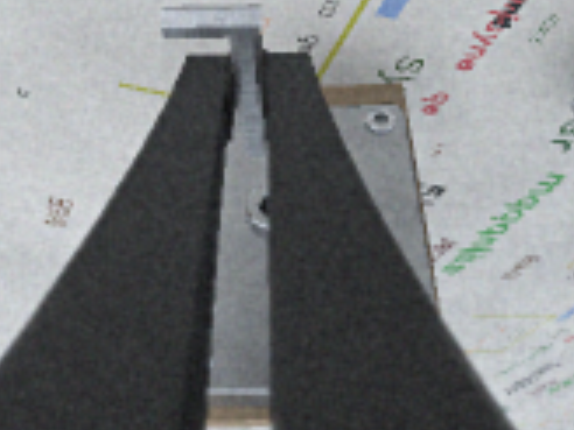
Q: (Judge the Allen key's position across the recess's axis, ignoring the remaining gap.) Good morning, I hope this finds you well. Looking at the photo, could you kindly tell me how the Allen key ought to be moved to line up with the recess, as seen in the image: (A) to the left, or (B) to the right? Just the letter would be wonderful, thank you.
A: B
